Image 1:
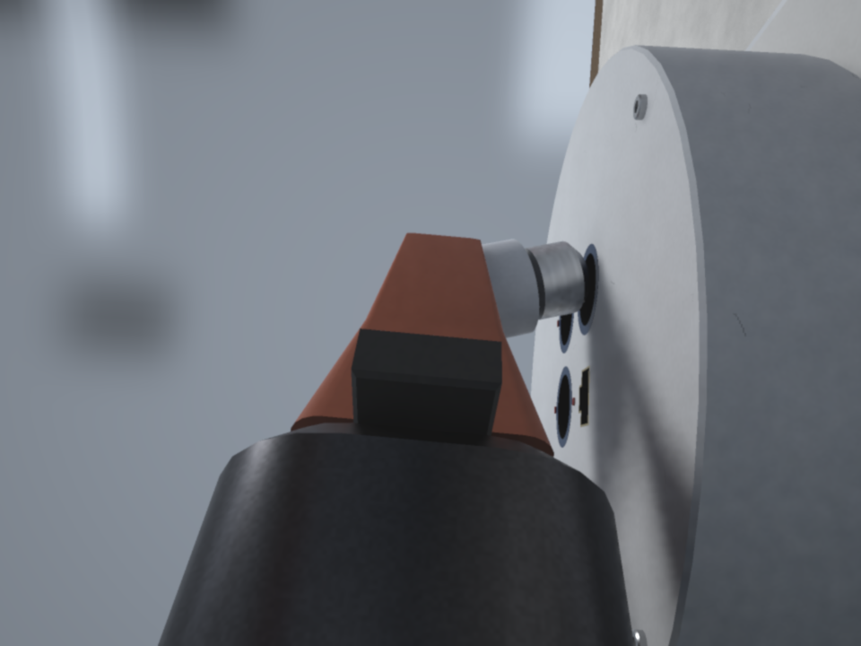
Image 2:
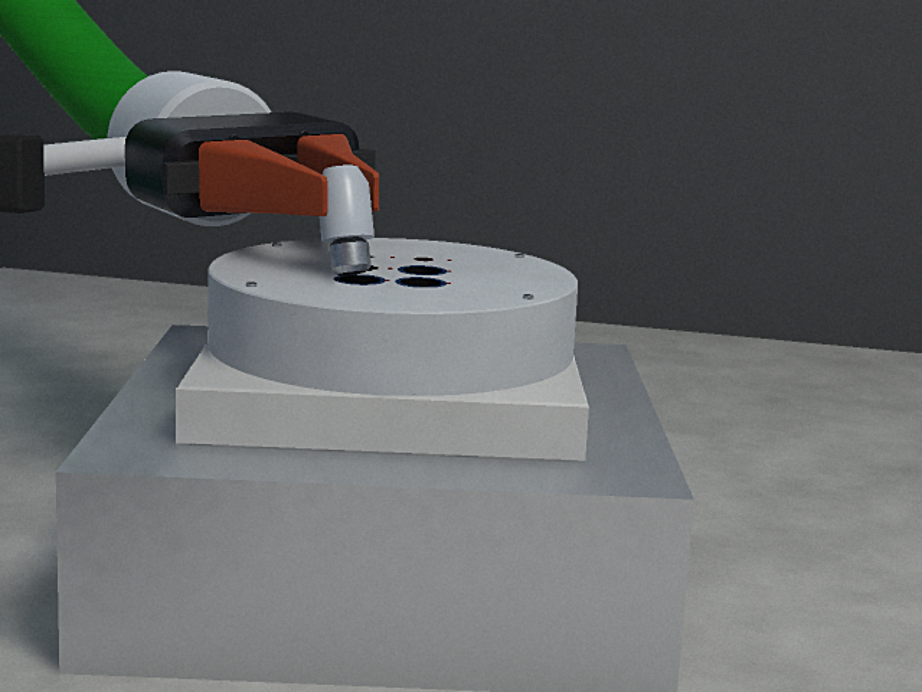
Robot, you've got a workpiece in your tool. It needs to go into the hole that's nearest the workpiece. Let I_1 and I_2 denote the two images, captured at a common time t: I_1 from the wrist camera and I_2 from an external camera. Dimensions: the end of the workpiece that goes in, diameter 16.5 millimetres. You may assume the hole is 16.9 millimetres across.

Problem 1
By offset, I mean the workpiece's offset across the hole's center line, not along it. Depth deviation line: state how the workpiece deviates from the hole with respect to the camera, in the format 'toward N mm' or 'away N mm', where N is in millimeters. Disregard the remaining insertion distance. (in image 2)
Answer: toward 2 mm

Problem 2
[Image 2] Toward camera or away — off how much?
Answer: 2 mm toward the camera.

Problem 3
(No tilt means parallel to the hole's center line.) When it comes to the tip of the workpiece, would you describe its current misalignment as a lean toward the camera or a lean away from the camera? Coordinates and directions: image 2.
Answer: Toward

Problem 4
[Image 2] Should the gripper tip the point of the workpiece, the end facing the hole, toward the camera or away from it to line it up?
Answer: Away from it

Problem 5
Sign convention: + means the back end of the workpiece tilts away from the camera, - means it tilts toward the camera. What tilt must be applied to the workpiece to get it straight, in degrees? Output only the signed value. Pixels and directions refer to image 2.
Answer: -18

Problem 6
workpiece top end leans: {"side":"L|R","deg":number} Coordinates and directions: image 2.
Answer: {"side":"L","deg":7}

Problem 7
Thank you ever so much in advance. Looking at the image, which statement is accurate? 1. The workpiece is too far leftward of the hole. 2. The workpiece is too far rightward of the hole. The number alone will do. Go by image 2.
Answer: 1
